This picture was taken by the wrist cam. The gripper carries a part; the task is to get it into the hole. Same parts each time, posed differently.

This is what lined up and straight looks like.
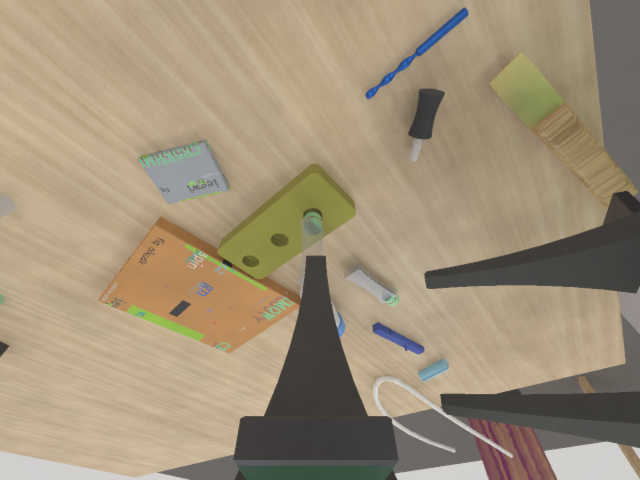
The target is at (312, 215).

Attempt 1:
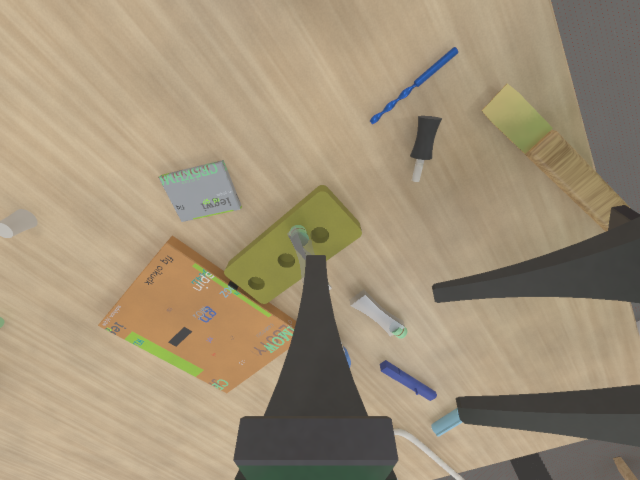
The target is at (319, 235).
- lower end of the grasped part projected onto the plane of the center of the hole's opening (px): (297, 230)
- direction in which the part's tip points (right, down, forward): [-0.23, -0.50, 0.83]
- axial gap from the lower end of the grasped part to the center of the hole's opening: 1.7 mm

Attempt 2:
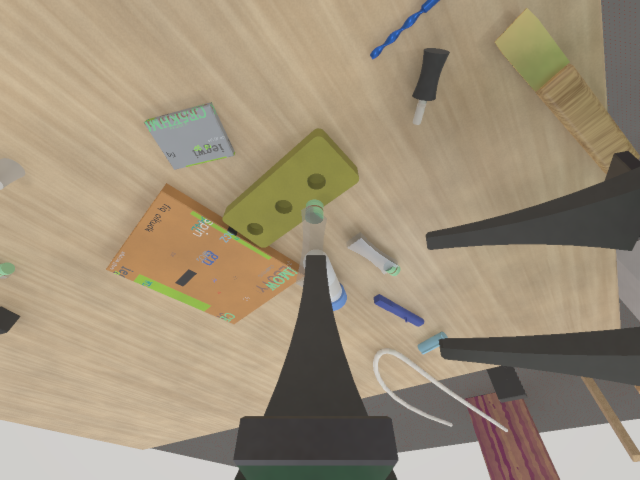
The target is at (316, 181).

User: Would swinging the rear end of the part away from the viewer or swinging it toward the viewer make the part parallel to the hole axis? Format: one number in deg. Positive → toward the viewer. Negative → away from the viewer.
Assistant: 10
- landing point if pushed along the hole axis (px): (315, 186)
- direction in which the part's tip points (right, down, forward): [0.03, -0.81, 0.59]
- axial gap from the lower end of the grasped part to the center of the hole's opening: 19.7 mm

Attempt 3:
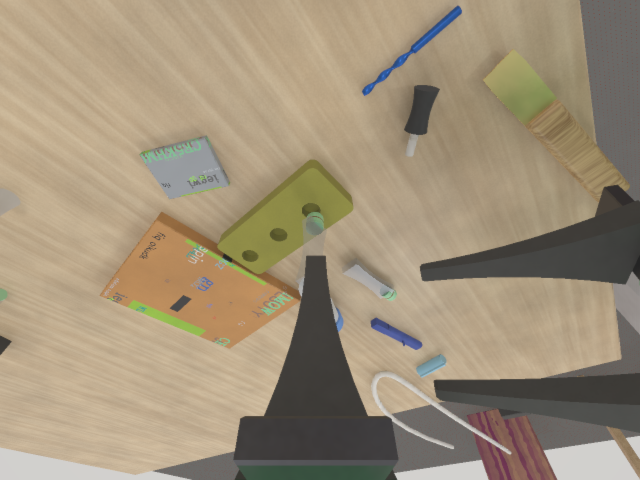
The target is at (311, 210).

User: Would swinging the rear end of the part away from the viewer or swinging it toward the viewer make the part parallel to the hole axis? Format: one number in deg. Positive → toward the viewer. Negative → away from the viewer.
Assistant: 0
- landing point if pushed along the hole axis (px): (315, 211)
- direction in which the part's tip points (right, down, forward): [0.03, -0.66, 0.75]
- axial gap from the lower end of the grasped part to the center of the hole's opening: 7.4 mm

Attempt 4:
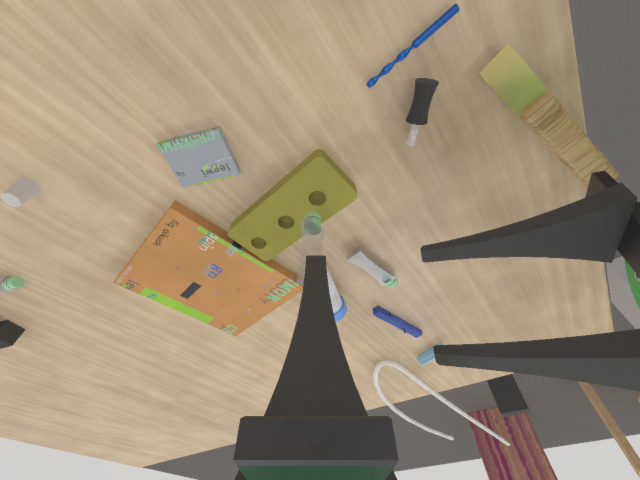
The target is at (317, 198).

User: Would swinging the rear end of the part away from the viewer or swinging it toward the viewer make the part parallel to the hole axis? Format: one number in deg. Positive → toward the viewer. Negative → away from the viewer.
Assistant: 0
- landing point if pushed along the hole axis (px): (312, 198)
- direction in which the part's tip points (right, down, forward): [0.00, -0.66, 0.75]
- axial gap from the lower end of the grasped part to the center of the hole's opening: 21.2 mm

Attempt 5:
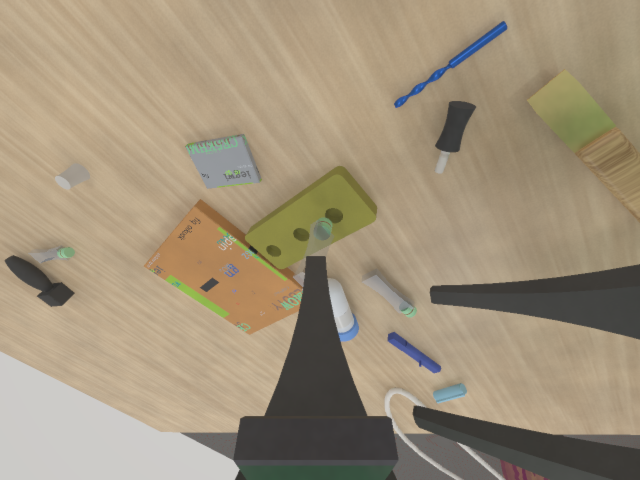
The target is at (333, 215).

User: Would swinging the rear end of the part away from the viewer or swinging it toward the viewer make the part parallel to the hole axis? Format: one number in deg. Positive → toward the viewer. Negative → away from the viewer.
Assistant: -6
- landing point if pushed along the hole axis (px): (327, 215)
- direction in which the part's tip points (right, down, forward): [0.17, -0.58, 0.80]
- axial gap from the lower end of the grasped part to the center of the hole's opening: 9.2 mm
